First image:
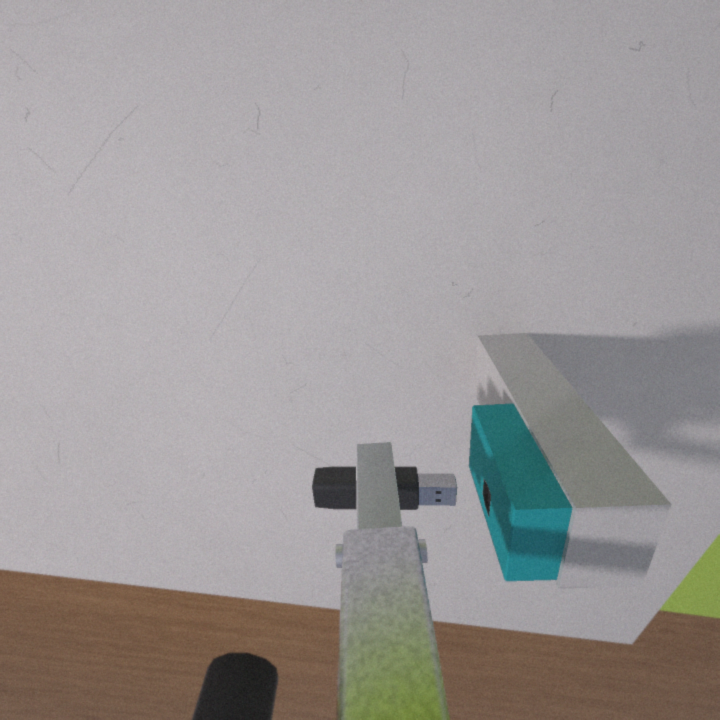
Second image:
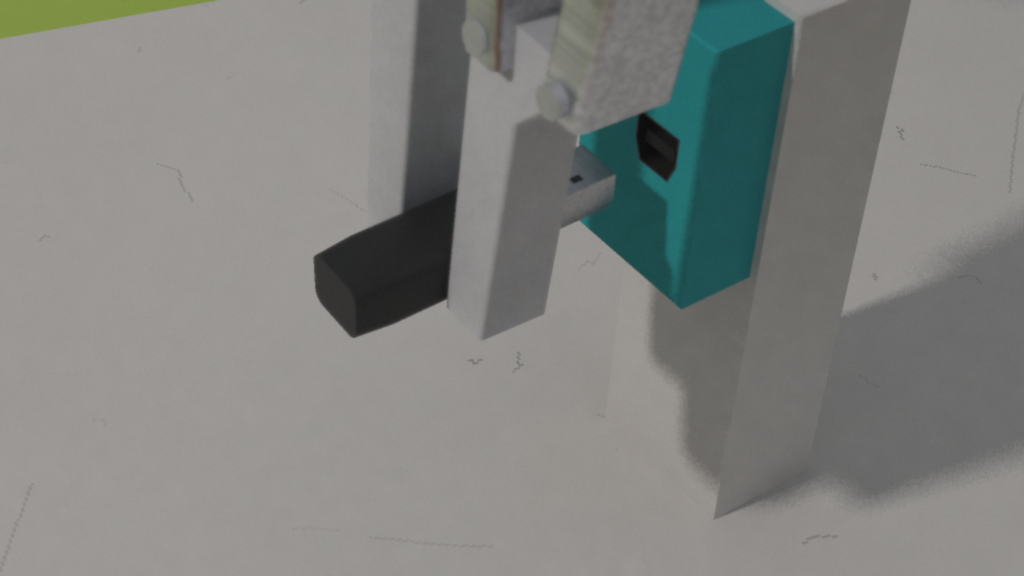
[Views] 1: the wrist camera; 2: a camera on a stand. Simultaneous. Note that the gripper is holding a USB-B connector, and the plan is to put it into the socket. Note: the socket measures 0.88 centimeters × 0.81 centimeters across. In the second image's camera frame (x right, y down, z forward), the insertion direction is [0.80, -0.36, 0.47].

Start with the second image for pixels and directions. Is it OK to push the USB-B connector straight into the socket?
No. Swing the USB-B connector's back end 2° towards the camera, pivoting on its leading end. Shift the USB-B connector 0.8 mm up in the image and 2.9 mm towards the camera. Then slide it straight in.
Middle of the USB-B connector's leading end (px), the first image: (455, 488)
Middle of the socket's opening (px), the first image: (486, 496)
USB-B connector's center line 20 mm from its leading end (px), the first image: (392, 487)
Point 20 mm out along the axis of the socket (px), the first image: (423, 498)
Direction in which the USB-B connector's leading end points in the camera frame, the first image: [1.00, -0.02, -0.08]
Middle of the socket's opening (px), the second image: (656, 147)
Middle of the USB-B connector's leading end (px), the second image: (598, 177)
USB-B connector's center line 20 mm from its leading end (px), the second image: (487, 227)
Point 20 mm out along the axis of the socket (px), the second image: (548, 192)
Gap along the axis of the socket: 9.4 mm
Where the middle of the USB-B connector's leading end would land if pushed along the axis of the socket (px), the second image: (648, 156)
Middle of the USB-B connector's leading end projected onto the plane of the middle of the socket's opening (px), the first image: (484, 486)
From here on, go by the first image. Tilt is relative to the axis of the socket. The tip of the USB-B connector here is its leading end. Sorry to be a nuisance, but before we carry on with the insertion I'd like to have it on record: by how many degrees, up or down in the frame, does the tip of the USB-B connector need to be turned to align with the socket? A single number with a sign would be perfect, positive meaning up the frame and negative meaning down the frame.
+2°
